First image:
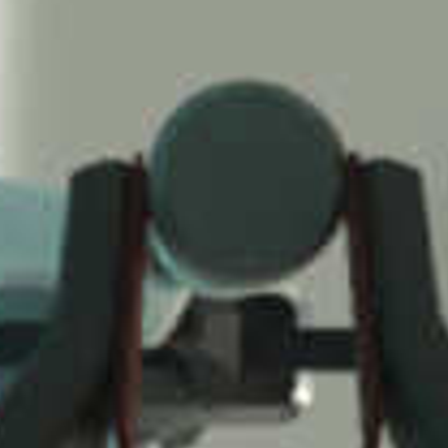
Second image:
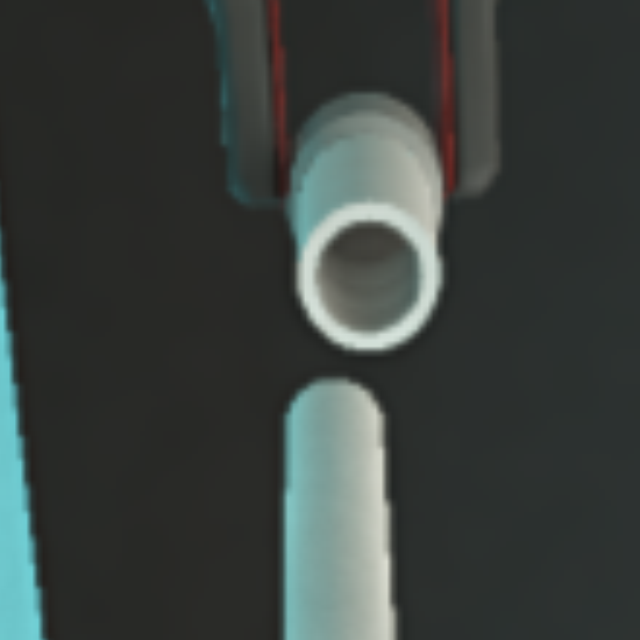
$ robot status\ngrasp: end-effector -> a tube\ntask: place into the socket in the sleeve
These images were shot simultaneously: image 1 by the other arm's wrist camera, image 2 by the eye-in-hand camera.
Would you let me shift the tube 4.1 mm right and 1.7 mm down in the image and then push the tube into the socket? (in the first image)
Yes. It's already straight, so go ahead.
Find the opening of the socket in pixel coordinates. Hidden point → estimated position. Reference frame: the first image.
(222, 231)
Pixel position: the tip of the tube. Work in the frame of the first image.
(171, 255)
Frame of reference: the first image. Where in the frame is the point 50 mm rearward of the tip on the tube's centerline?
(156, 299)
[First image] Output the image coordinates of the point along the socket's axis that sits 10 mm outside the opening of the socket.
(214, 245)
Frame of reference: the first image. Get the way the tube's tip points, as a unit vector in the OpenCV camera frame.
[0.12, -0.12, -0.99]
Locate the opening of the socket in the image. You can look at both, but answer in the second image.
(369, 278)
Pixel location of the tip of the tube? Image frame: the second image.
(334, 426)
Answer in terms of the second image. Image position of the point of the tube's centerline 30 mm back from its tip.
(337, 597)
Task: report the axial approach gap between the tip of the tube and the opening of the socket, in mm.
29.1 mm
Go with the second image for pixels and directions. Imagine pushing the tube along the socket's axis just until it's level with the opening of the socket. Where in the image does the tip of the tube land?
(331, 294)
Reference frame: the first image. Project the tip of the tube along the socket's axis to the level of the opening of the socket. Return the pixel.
(185, 215)
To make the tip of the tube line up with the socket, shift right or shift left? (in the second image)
Right
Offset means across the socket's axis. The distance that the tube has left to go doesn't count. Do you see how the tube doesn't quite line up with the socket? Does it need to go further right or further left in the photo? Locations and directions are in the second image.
It needs to go further right.
